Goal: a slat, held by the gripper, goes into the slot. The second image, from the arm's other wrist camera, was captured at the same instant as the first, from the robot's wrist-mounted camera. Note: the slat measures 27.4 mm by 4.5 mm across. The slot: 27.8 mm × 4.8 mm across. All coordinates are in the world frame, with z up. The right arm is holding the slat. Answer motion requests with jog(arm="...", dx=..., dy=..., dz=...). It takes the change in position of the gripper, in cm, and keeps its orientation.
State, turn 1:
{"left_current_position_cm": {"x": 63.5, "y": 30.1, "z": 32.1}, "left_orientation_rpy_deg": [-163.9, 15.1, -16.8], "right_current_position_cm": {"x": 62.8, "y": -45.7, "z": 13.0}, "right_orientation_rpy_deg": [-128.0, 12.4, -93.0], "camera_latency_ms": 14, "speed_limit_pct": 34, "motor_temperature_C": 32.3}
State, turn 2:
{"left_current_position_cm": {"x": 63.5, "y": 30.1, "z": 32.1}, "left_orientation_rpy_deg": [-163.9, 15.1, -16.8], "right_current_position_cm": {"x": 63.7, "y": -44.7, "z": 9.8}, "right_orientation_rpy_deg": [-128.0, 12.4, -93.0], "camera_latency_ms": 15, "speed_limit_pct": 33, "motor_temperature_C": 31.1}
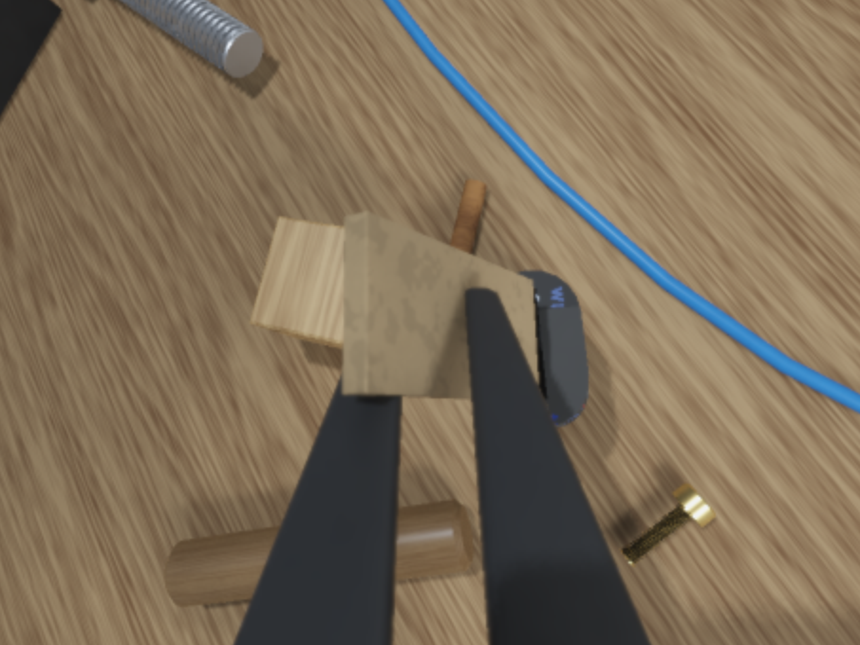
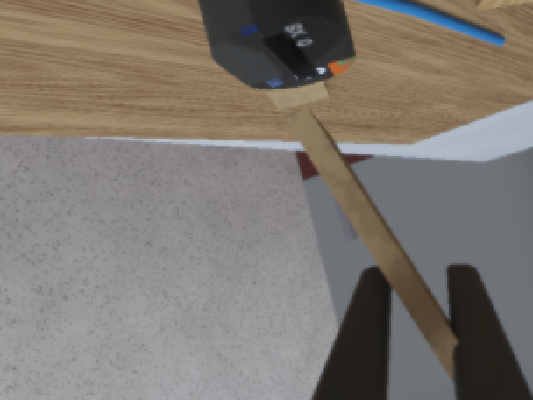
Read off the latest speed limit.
33%

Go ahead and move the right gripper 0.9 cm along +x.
jog(arm="right", dx=0.9, dy=0.0, dz=0.0)
